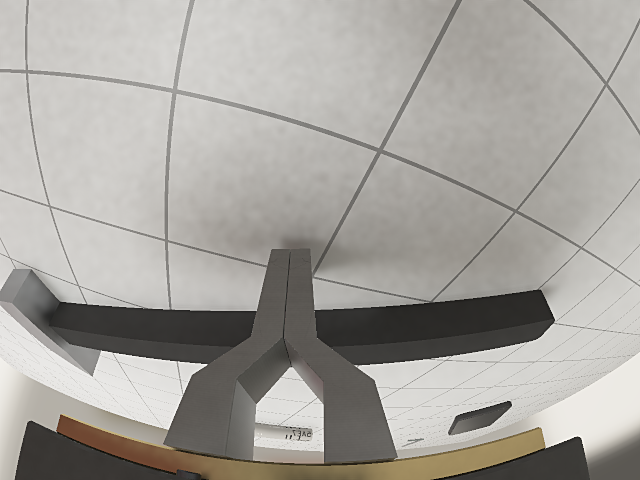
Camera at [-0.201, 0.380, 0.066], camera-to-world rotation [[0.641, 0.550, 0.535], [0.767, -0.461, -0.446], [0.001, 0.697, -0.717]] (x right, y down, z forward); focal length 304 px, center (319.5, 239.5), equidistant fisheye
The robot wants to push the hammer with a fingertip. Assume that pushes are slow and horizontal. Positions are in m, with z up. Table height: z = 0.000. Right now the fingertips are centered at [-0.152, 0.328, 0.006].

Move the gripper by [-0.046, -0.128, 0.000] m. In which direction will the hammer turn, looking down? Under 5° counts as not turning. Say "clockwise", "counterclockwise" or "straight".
clockwise
